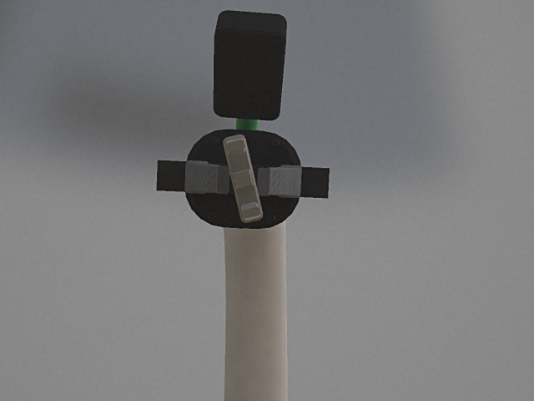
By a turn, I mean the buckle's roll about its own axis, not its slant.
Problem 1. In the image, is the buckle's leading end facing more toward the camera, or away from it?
Toward

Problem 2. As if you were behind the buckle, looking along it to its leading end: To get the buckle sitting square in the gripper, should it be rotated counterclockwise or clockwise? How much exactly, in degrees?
Counterclockwise, 15.7 degrees

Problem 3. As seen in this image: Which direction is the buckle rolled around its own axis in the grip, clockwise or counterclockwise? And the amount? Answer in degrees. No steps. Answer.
Counterclockwise, 15.7 degrees

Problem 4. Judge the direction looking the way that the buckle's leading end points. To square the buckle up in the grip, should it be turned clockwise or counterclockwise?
Counterclockwise
